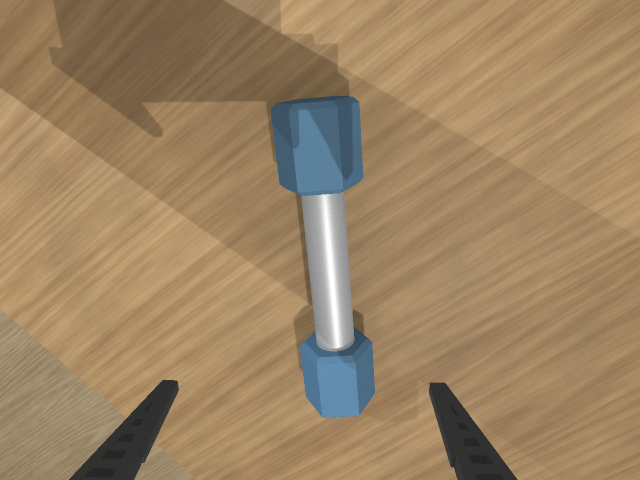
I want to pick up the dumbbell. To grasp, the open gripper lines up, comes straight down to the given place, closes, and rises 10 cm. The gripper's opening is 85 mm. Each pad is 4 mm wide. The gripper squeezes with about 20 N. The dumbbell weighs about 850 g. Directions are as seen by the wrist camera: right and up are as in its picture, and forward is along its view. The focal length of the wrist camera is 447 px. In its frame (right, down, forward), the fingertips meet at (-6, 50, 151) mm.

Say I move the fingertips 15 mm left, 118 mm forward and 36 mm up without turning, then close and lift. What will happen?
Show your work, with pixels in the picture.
Open fingertips: (215, 261) and (355, 262)
Their height above the table: 15 mm
Way in: clear.
The fingers overlap it by 17 mm from their tips.
Width at the pads: 24 mm
Once gripped, the pads press on it about 5° from head-on.
Weight: about 850 g
Center of mass: (329, 268), 2 mm horizontally from the middle of where it's gripped
The pads can hold that.
Answer: It's held firmly, and lifts cleanly.
